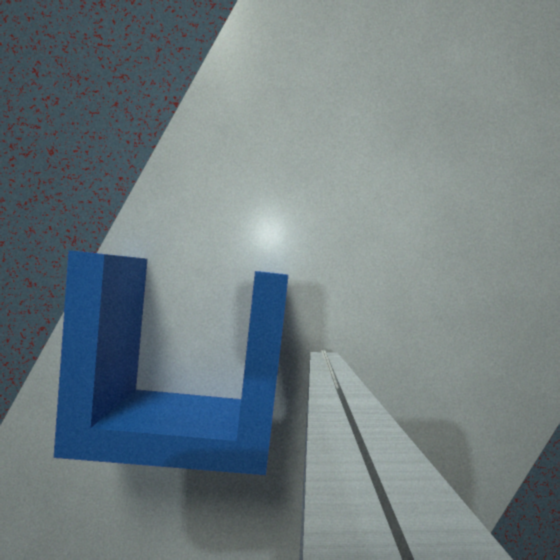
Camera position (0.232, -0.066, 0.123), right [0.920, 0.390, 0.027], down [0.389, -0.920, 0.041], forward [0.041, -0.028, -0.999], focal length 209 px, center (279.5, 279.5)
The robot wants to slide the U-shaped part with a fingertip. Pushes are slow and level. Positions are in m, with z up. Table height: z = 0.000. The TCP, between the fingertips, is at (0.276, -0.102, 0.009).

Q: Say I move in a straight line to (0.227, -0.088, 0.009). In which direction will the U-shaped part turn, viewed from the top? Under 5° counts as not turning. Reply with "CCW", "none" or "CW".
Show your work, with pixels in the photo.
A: The push goes from (322, 361) to (249, 305).
In the photo, it goes mostly left.
The center of mass is at (183, 372). Projected to the push's height, it's at (188, 366).
The push's line passes above the center of mass.
Pushing left, above the center of mass, turns it counterclockwise.
Answer: CCW
